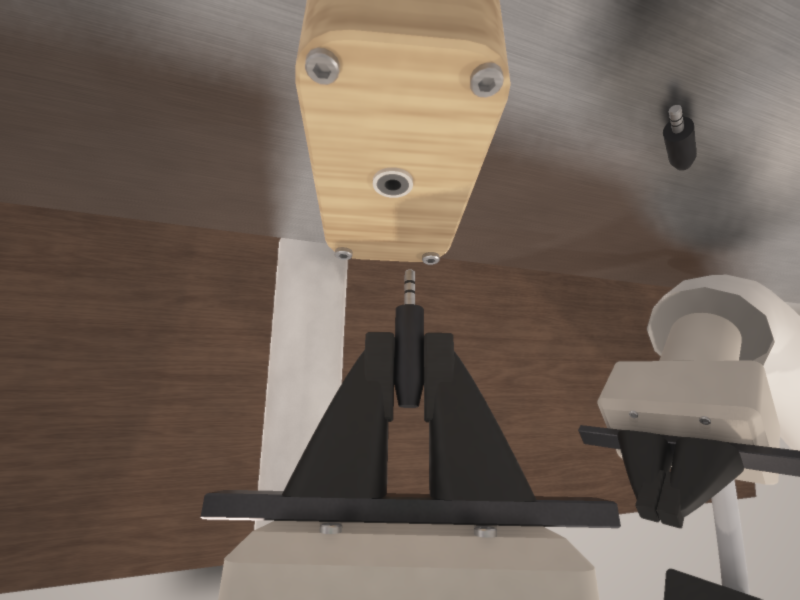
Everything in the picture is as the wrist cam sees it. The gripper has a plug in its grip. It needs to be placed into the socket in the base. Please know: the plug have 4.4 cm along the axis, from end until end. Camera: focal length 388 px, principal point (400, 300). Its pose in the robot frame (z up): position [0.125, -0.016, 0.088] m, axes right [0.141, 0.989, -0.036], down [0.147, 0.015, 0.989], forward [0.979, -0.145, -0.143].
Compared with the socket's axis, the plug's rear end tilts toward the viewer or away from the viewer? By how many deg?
toward, 1°
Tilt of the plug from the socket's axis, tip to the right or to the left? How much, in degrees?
0°
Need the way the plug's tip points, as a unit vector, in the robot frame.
[0.26, -0.05, -0.96]
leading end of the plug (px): (409, 271)
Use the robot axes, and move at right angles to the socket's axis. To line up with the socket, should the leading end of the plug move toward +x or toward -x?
-x
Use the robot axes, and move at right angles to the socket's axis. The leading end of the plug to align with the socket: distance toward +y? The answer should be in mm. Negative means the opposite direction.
0
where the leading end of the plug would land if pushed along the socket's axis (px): (410, 266)
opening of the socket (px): (392, 184)
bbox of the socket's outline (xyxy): [384, 179, 401, 190]
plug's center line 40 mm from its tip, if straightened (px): (409, 391)
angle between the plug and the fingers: 2°
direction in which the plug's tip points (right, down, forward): [0.02, -0.91, 0.40]
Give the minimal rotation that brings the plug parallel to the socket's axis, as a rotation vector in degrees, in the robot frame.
[0, 1, 0]
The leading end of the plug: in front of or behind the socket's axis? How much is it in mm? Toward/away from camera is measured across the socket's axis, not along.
behind, 42 mm
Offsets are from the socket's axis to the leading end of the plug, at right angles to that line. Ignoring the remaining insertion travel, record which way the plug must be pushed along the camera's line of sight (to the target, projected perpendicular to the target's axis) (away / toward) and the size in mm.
Toward, 42 mm
